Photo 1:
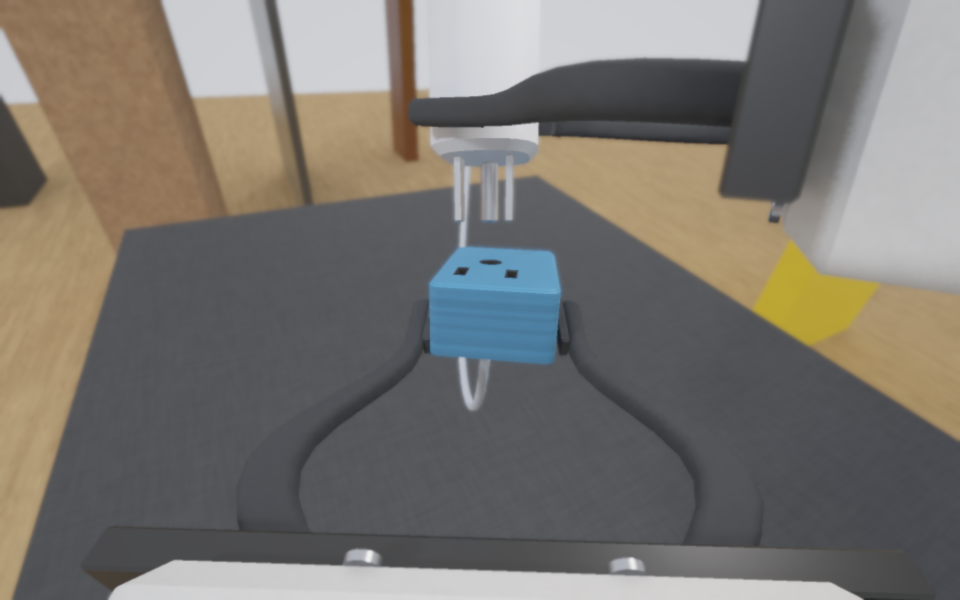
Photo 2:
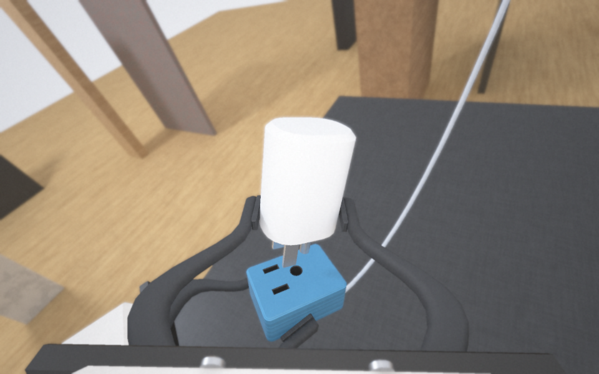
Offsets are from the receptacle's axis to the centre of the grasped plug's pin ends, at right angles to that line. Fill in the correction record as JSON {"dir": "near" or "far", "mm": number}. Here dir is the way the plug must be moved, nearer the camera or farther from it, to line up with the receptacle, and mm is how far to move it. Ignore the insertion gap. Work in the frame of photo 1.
{"dir": "near", "mm": 5.1}

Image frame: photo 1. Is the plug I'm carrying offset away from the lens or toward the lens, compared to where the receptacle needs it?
It's offset away from the lens.

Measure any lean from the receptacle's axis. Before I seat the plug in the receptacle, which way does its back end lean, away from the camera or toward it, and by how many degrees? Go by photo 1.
Away from the camera, by 9 degrees.

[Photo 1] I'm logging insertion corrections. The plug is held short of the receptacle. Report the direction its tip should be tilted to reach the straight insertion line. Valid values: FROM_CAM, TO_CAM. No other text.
FROM_CAM

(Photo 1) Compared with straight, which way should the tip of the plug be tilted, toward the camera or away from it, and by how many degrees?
Away from the camera, 9°

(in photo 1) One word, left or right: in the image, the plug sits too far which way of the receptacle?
left

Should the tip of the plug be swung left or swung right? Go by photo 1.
It should be swung left.

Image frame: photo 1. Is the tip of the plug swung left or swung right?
It's swung right.
